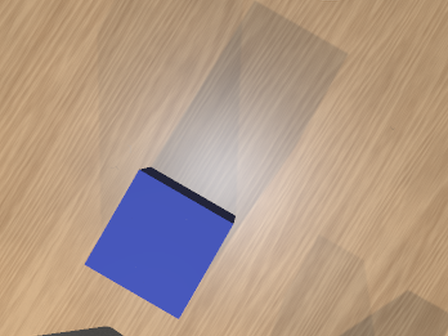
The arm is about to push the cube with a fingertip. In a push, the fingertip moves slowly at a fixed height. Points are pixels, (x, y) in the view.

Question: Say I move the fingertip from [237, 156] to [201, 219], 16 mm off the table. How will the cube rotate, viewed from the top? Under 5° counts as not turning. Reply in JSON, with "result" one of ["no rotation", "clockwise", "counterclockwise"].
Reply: {"result": "clockwise"}
